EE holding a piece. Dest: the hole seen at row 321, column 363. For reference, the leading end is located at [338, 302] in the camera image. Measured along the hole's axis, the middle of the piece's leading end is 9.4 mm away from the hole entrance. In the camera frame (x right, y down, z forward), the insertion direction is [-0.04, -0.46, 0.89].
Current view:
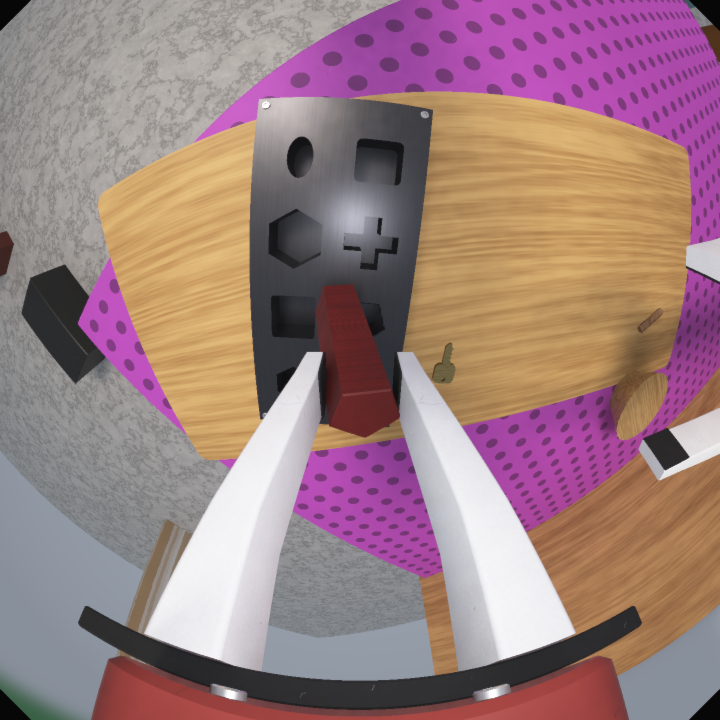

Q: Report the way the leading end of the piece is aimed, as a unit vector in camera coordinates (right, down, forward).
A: [-0.17, -0.62, 0.77]
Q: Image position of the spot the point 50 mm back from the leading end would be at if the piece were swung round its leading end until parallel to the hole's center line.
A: [335, 331]
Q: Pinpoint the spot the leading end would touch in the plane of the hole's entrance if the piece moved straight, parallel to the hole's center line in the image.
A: [338, 298]
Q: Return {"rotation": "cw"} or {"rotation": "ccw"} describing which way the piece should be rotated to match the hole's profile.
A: {"rotation": "cw"}
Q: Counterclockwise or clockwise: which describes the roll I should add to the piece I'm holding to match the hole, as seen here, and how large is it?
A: Clockwise, 5°.
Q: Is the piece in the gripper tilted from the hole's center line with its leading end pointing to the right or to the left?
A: left
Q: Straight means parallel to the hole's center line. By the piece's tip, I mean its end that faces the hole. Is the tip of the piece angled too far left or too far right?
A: Too far left
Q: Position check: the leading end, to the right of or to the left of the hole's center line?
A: left
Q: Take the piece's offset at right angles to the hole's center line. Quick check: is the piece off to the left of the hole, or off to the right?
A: It's off to the left.
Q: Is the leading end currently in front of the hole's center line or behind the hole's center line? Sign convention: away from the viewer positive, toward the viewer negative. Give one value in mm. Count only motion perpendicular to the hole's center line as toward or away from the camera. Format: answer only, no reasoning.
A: -17.4
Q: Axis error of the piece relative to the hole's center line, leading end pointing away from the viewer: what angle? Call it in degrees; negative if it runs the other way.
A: -11
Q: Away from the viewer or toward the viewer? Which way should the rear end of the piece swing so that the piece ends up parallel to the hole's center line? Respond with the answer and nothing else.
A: toward
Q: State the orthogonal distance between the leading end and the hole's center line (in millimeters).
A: 23.9 mm
